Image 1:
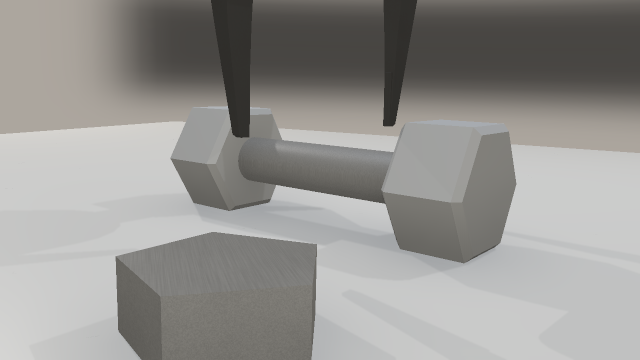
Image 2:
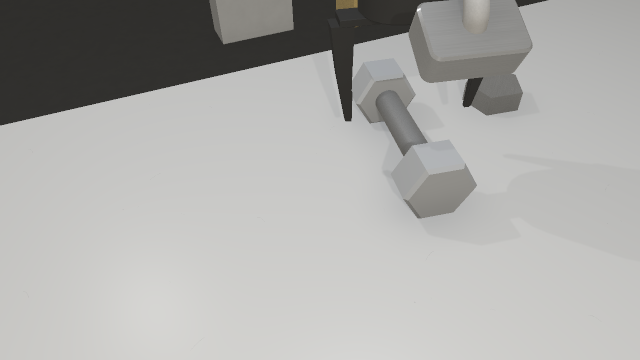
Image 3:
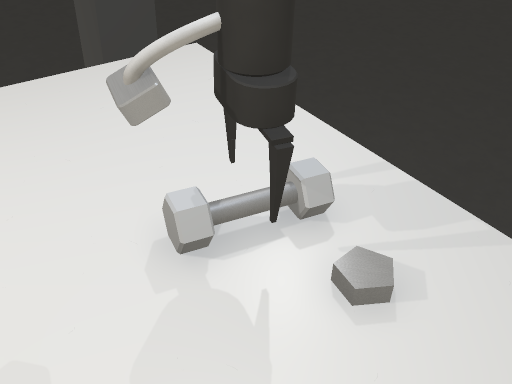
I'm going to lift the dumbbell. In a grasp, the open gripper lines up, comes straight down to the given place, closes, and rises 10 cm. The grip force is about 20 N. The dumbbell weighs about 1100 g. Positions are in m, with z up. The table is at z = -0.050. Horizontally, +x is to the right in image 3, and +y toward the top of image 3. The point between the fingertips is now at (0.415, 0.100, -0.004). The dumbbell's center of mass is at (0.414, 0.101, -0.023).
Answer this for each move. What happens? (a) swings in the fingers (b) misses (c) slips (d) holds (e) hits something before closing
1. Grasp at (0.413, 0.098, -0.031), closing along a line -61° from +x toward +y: d
